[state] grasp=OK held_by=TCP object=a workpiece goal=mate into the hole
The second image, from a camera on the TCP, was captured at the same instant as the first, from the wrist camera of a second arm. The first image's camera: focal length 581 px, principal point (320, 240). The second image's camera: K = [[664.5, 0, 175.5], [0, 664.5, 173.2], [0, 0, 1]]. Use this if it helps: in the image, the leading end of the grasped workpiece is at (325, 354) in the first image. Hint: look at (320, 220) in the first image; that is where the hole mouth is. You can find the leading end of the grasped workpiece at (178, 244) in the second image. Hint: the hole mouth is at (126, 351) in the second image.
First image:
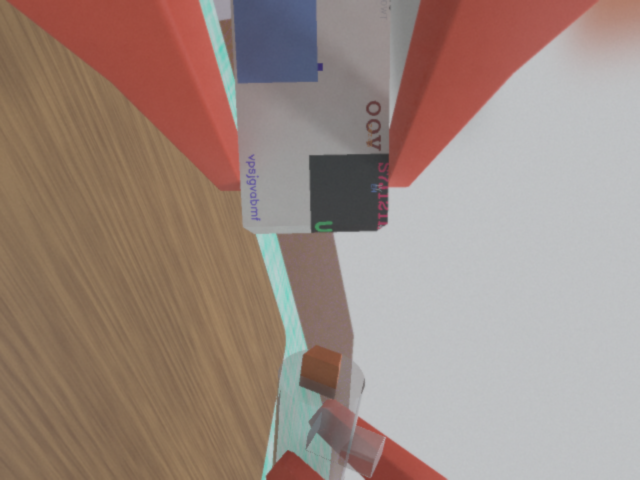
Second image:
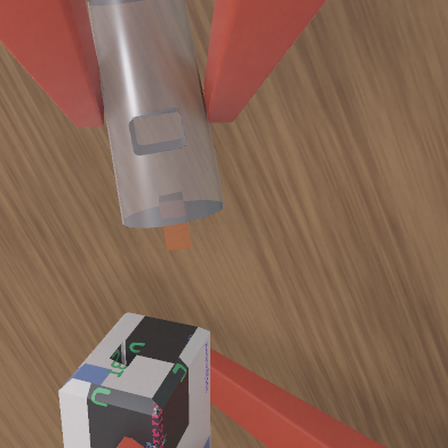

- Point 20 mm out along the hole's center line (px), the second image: (122, 265)
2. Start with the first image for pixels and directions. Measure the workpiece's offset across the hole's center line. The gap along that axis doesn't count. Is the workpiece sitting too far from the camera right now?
No
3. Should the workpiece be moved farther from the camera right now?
Yes
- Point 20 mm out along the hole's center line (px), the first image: (322, 304)
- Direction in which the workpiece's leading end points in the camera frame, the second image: [0.17, 0.97, 0.15]
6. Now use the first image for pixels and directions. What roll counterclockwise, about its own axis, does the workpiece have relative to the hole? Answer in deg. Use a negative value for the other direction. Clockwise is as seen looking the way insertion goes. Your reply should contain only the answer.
24
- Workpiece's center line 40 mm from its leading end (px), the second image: (140, 27)
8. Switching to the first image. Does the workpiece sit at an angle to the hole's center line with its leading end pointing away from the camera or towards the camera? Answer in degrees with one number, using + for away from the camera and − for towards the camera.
-12
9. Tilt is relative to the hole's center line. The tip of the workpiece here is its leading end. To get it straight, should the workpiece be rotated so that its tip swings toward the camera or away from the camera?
Away from the camera
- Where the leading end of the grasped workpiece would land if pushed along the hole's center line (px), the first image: (322, 234)
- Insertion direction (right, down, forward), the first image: [-0.02, -0.97, -0.26]
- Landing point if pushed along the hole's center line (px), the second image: (181, 365)
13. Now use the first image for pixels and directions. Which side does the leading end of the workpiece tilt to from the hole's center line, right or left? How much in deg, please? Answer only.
Right, 7 degrees
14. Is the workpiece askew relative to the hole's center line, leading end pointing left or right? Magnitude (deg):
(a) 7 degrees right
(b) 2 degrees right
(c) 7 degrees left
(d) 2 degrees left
a
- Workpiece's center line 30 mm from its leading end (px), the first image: (310, 454)
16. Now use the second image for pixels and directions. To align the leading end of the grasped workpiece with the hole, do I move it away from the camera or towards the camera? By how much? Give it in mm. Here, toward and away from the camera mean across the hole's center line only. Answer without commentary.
Away, 5 mm
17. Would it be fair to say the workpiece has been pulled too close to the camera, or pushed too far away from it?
pulled
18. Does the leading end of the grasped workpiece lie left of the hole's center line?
No
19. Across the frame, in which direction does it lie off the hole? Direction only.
right
